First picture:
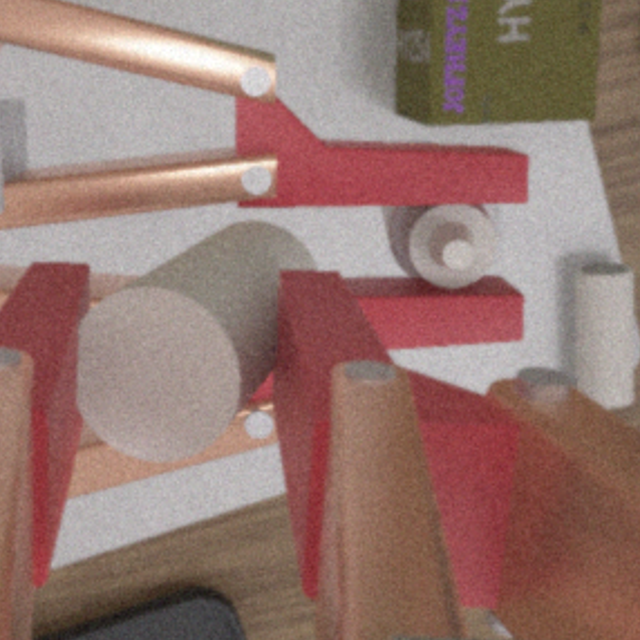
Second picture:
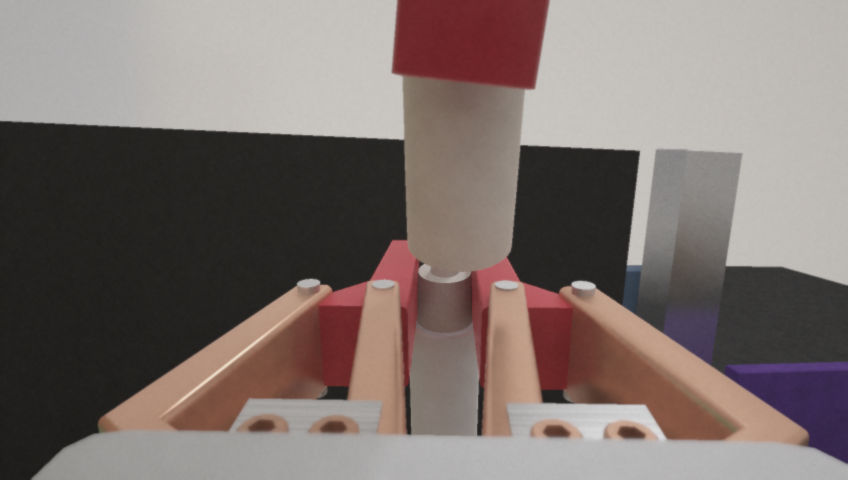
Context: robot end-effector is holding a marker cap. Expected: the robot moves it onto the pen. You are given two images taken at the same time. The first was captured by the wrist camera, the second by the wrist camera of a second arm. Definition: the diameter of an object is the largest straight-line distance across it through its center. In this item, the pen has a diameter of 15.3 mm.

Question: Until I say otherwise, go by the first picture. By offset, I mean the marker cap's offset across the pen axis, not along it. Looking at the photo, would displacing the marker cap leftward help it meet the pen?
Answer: No
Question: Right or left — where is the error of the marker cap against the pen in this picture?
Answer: Left
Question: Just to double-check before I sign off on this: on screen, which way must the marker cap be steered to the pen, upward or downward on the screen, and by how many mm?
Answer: Upward, 3.7 mm
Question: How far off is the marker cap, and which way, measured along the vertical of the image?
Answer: 3.7 mm toward the bottom
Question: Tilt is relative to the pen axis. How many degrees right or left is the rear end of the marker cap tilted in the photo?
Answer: 9° left.
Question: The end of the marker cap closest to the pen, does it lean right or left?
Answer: It leans right.
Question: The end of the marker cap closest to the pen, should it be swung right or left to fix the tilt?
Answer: It should be swung left.
